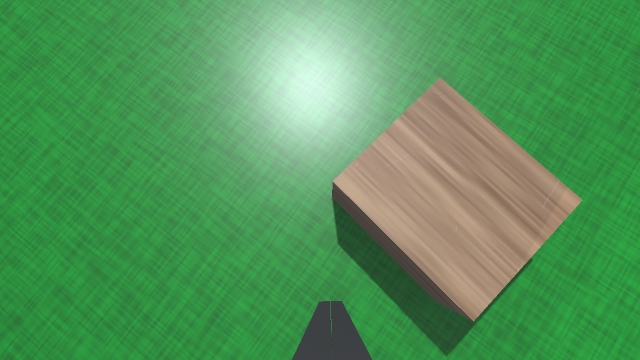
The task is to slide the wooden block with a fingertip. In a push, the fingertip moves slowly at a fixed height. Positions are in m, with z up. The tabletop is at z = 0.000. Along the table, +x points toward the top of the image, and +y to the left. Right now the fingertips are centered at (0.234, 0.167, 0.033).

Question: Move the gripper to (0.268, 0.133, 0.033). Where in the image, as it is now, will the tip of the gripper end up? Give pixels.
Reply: (417, 222)

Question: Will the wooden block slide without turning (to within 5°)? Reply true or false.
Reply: true

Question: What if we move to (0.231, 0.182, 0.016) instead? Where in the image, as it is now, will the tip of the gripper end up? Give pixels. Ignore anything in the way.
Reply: (295, 310)

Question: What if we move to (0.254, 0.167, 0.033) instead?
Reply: (330, 257)

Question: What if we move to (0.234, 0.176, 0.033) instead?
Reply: (307, 311)
